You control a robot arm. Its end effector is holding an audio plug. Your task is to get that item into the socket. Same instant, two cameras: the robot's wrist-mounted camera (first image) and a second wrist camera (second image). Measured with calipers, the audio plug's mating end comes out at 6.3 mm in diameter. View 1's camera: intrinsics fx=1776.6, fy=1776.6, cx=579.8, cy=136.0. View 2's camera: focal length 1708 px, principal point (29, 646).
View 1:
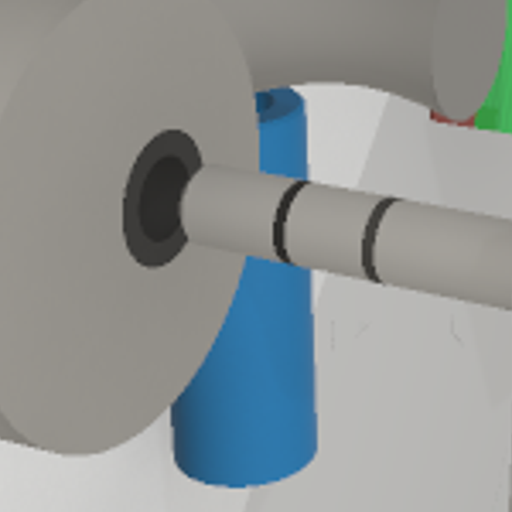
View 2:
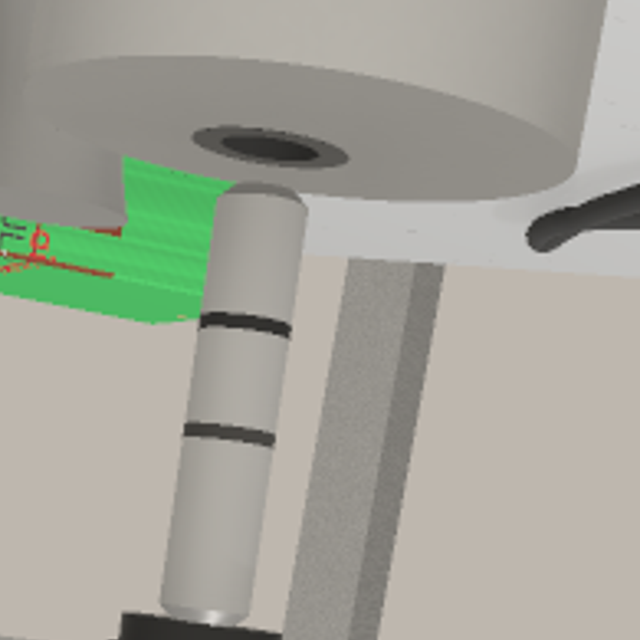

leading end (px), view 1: (196, 202)
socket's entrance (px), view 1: (164, 198)
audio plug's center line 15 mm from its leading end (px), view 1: (366, 236)
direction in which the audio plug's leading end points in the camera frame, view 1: [-0.91, -0.15, 0.38]
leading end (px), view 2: (264, 190)
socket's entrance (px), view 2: (270, 148)
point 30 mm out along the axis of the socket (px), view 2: (195, 579)
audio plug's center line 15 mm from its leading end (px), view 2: (233, 408)
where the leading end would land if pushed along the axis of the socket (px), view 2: (271, 148)
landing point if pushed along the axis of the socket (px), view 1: (165, 196)
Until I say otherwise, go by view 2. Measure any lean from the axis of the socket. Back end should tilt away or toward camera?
away
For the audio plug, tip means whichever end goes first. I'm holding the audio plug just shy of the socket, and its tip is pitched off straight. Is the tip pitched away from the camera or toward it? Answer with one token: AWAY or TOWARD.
AWAY
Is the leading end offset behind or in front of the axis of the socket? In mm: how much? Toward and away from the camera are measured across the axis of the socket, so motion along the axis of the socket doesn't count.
0.2 mm behind
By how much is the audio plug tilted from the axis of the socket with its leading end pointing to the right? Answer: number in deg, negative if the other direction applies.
-2
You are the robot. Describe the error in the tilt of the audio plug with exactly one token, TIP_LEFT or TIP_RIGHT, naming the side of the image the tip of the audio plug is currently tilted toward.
TIP_LEFT
